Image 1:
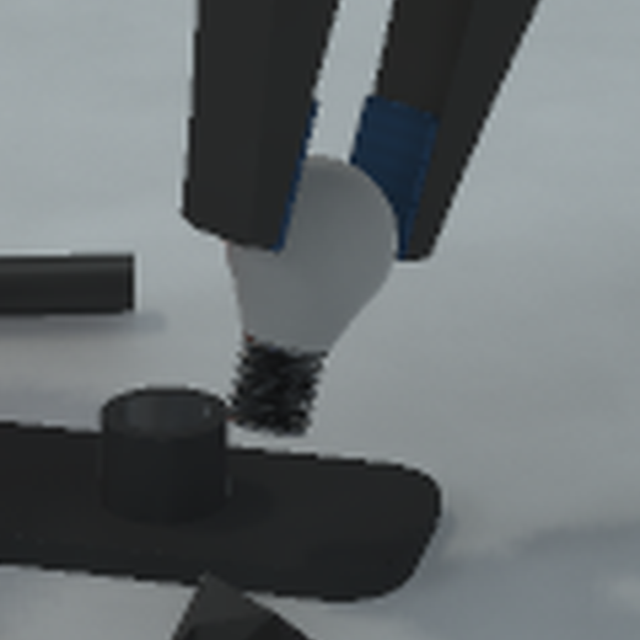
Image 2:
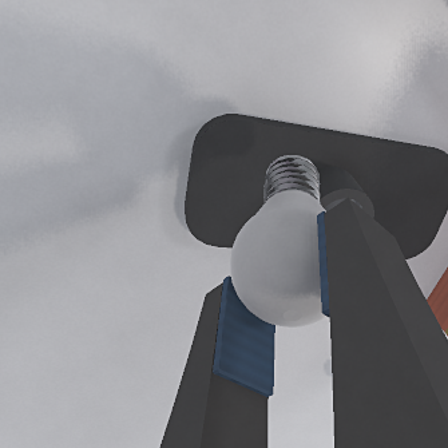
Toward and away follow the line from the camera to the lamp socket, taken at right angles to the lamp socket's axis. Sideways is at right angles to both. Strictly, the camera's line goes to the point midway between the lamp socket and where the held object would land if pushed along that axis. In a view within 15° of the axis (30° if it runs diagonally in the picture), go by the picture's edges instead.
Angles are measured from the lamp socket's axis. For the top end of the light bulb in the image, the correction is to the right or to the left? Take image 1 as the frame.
left

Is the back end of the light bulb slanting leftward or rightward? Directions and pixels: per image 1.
It slants rightward.

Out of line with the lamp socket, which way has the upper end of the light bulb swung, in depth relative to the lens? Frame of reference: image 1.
Away from the lens

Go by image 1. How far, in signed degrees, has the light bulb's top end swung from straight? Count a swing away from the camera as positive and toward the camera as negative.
+13°

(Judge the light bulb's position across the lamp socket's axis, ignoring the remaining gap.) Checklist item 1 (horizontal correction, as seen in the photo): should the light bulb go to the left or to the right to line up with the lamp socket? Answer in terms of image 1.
Left

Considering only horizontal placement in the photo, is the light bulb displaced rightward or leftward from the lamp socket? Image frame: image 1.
It's displaced rightward.

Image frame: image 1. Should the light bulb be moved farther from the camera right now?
Yes

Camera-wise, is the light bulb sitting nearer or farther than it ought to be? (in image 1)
nearer

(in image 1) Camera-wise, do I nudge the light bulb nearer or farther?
farther
